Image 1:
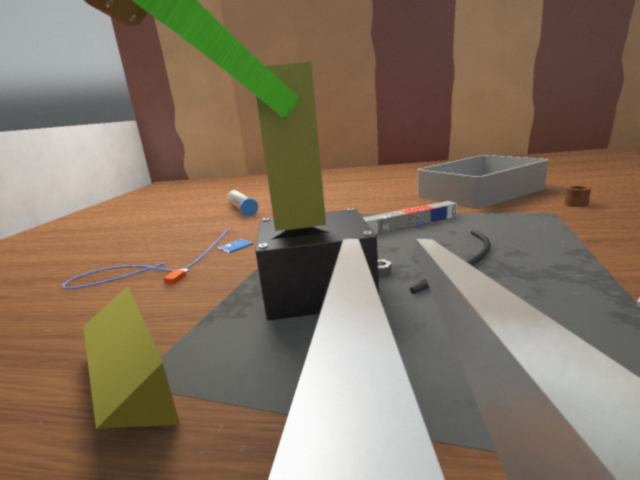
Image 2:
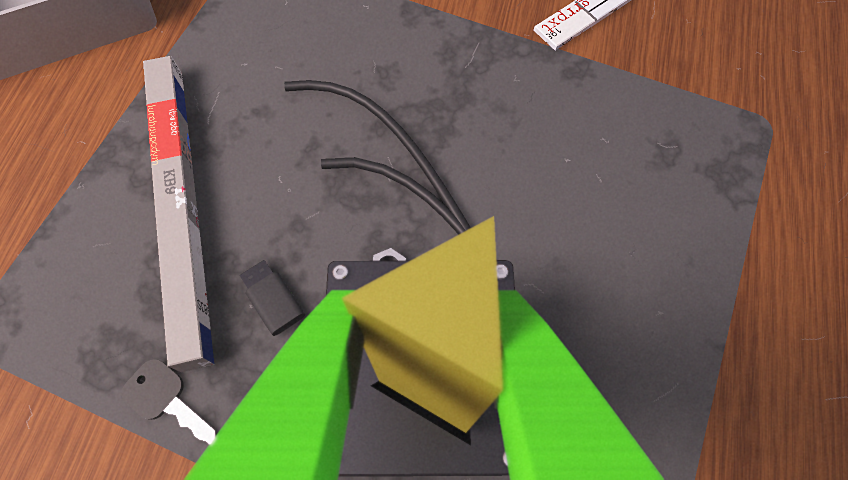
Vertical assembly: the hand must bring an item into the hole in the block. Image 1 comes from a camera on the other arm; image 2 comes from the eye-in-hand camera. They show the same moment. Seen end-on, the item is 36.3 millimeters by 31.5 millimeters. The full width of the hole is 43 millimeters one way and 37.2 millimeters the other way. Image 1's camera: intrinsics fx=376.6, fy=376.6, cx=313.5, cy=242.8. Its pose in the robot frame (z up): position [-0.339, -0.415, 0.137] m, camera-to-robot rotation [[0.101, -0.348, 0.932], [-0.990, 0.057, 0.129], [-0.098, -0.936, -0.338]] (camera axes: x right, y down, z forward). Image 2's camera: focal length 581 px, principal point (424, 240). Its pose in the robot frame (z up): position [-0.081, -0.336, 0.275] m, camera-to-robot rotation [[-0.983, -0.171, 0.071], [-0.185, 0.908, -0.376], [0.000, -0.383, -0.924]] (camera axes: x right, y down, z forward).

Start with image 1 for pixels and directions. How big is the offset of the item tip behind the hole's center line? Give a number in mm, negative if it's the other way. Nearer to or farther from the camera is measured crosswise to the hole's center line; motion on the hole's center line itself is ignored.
0
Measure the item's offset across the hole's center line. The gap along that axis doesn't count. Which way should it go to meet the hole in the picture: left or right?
Left
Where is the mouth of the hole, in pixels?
(299, 230)
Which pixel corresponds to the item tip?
(300, 223)
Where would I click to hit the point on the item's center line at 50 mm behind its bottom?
(291, 154)
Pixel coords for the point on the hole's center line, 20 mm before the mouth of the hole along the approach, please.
(296, 204)
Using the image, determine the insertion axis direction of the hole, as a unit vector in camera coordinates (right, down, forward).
[0.10, 0.94, 0.34]
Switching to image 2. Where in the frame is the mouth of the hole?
(435, 385)
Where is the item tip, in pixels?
(436, 381)
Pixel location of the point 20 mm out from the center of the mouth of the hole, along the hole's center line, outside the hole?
(437, 376)
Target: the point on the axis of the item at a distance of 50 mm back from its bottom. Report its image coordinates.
(439, 353)
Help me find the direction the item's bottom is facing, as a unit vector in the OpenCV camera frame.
[0.00, 0.38, 0.92]
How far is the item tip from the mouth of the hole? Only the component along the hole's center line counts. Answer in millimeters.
5 mm
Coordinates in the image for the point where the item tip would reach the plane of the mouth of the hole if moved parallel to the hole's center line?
(435, 383)
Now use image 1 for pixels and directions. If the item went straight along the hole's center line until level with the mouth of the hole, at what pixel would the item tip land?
(300, 230)
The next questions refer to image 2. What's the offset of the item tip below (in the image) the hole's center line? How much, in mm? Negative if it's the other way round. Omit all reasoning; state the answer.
-1
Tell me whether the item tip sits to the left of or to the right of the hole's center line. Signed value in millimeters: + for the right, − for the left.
0
